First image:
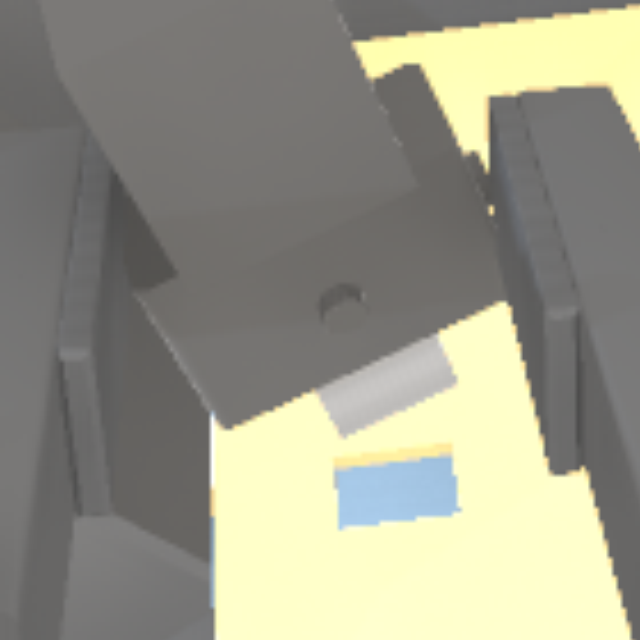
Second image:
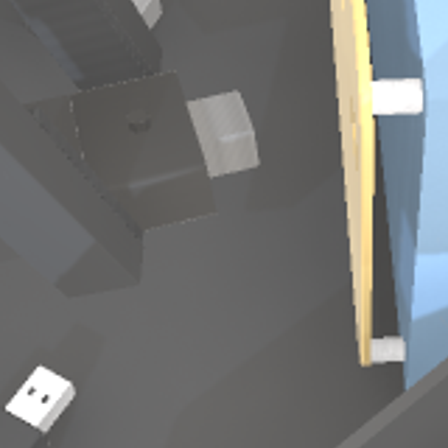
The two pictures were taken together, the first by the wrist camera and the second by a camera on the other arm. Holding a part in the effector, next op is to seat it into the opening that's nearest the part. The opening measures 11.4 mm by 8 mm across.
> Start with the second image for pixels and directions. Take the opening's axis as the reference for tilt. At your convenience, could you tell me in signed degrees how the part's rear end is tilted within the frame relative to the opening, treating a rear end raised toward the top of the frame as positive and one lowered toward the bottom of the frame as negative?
-10°
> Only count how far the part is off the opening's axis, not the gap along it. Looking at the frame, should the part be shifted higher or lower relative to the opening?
Lower
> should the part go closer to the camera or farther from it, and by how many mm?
farther from the camera, 1.0 mm
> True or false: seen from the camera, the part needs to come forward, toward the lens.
False
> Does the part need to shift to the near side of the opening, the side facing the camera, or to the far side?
far
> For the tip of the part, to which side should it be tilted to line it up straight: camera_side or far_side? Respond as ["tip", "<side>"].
["tip", "camera_side"]
